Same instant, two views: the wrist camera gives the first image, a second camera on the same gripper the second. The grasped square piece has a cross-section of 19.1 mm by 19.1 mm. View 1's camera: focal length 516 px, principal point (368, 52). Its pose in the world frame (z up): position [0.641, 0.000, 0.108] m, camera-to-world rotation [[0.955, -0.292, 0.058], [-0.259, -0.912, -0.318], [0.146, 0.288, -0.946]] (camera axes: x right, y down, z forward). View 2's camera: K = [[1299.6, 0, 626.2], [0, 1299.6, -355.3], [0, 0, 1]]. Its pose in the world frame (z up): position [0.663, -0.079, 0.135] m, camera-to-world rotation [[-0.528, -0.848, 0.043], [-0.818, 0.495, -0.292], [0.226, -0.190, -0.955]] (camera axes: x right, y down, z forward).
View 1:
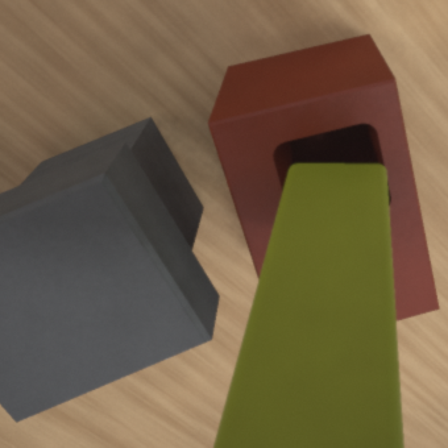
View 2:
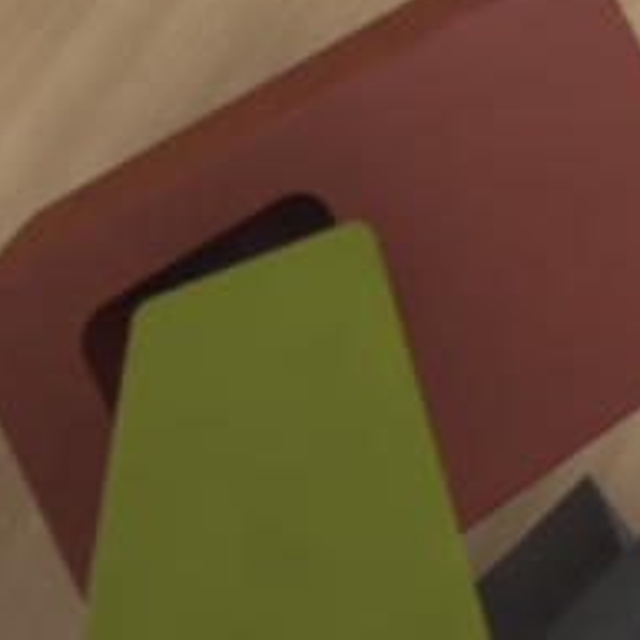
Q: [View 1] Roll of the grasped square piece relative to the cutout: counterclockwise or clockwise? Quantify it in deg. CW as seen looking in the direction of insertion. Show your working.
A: Across its tip, its midline runs from (296, 202) to (380, 202)
Matched to the cutout, that would run from (298, 209) to (379, 195)
So it's rolled about 11° clockwise
Answer: clockwise, 11°
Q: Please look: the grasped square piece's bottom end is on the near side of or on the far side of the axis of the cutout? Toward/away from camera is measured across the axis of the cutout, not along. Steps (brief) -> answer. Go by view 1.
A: View 1: tip at (338, 202), cutout at (334, 178)
View 2: tip at (281, 368), cutout at (252, 367)
Let g be the gap along the axis, d the offset away from view 1's camera, and s the offset to the right in view 1
s ≈ 0.2 mm
In view 1 it looks 4.7 mm out along the axis: 0.51 g + 0.86 d = 4.7
In view 2 it looks 0.0 mm out along the axis: 0.3 g - 0.48 d - 0.83 s = 0.0
Solving: g = 4.8 mm, d = 2.6 mm
Answer: far side
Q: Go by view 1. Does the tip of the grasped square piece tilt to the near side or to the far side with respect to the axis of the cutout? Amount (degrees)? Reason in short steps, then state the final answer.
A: Tip at (338, 202)
30 mm back along its center line: (327, 324)
If it were straight, that would be at (357, 318)
The difference has a component of 1.7 px to the far side
At about 5.47 px/mm, that's 1.7 / 5.47 = 0.3 mm
Its rear end leans asin(0.3 / 30) = 1° that way, so its tip points to the near side
Answer: near side, 1°
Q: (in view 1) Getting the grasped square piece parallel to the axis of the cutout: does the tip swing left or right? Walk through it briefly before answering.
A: Tip at (338, 202)
30 mm back along its center line: (327, 324)
If it were straight, that would be at (357, 318)
The difference has a component of 30.4 px left
At about 6.92 px/mm, that's 30.4 / 6.92 = 4.4 mm
Its rear end leans asin(4.4 / 30) = 8° that way, so its tip points right
Answer: left
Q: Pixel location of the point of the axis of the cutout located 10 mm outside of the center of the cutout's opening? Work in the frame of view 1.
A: (338, 206)
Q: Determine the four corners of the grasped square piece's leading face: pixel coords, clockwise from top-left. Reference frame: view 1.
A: (295, 165), (380, 165), (379, 237), (298, 237)
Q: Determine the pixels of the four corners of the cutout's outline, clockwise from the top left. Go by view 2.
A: (67, 324), (314, 177), (430, 409), (186, 572)
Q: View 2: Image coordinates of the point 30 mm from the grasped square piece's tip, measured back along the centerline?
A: (301, 612)
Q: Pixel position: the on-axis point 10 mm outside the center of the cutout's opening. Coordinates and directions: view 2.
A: (246, 412)
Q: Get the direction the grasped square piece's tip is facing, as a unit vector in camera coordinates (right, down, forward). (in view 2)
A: [-0.29, 0.06, 0.95]
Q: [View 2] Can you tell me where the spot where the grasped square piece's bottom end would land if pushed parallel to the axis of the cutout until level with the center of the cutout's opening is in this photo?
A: (283, 349)
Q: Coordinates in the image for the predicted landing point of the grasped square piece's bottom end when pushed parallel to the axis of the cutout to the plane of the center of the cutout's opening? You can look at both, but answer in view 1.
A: (336, 189)
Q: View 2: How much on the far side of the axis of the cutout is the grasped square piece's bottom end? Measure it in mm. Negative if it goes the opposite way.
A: -1.4
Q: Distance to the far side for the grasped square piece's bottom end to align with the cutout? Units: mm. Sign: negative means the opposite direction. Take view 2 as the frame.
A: 1.4
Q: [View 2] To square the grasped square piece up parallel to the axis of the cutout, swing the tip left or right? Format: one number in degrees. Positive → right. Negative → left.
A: 4
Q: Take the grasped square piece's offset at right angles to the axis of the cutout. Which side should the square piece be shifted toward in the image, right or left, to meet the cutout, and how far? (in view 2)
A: Left, 2.3 mm
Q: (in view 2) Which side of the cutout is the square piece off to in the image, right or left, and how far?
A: Right, 2.3 mm
